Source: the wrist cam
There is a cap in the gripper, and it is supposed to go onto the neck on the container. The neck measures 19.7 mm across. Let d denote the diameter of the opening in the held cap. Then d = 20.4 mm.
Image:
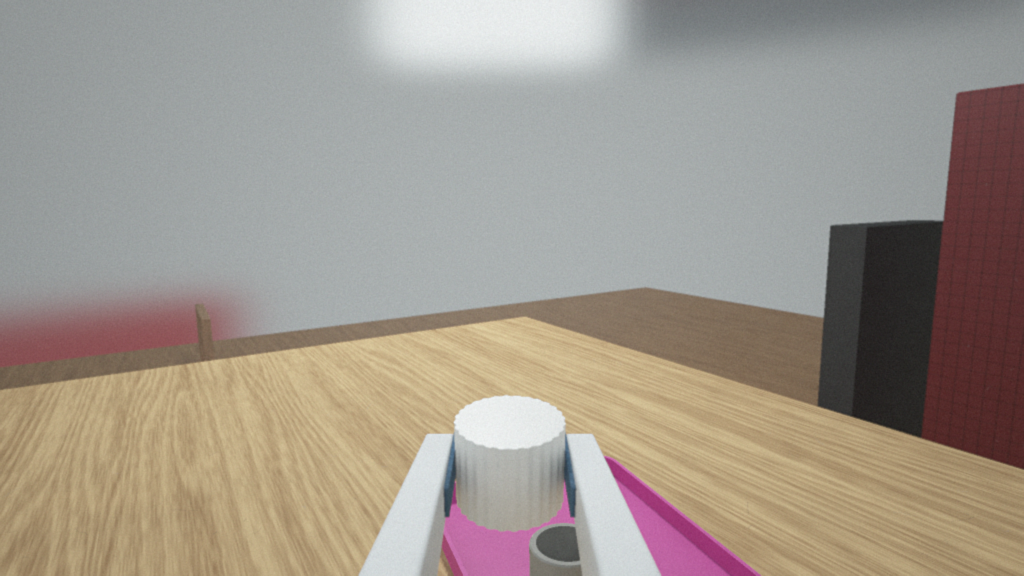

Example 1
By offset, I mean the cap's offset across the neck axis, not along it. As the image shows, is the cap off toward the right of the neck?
No
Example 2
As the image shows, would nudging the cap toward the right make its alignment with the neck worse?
No
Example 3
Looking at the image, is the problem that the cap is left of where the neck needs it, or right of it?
It's left of it.
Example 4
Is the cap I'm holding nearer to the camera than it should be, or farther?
It's nearer than it should be.
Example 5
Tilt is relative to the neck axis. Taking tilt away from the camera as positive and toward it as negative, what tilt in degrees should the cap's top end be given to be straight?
+6.1°
